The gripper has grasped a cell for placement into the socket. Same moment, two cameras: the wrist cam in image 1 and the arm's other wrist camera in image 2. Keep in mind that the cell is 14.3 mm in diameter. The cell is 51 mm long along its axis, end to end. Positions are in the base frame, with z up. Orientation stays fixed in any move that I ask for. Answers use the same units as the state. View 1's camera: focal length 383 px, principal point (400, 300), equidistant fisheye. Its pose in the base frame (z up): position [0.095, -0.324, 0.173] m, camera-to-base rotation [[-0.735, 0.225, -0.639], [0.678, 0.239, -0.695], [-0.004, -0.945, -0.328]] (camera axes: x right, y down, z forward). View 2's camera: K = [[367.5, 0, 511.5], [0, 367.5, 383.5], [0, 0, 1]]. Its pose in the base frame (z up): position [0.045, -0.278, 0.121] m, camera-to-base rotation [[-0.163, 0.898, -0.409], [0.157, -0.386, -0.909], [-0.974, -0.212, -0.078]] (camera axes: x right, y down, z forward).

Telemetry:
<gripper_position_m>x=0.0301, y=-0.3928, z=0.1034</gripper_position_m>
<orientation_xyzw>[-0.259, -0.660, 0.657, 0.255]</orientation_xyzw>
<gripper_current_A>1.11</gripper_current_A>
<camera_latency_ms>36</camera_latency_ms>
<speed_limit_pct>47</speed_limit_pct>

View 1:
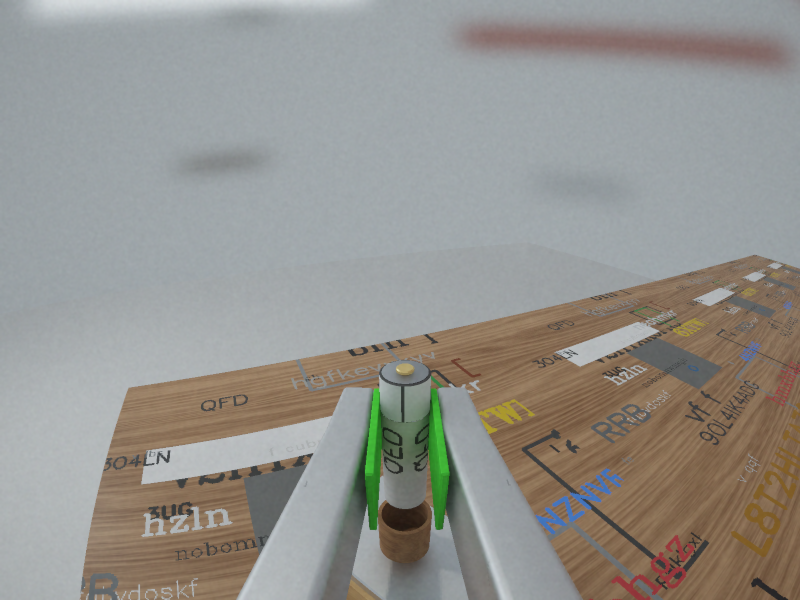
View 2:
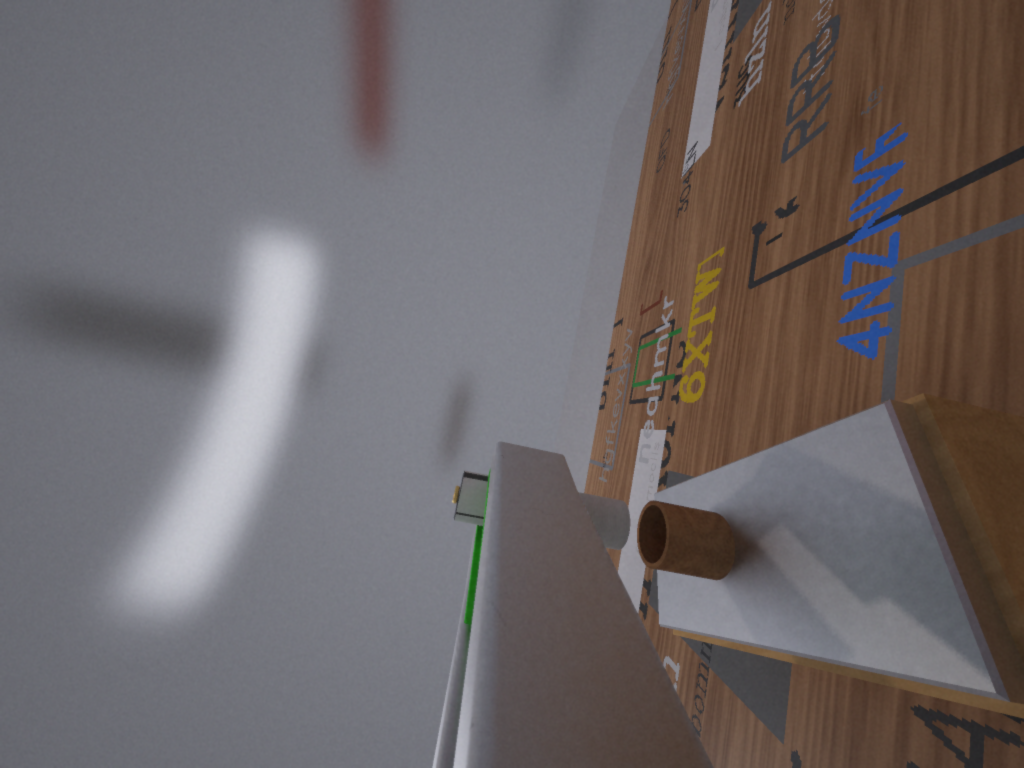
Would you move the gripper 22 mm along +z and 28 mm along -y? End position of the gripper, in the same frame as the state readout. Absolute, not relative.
x=0.0301, y=-0.4208, z=0.1254
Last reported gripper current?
1.11 A
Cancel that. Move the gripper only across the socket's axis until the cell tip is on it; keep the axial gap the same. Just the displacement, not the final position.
x=0.0008, y=0.0008, z=0.0000
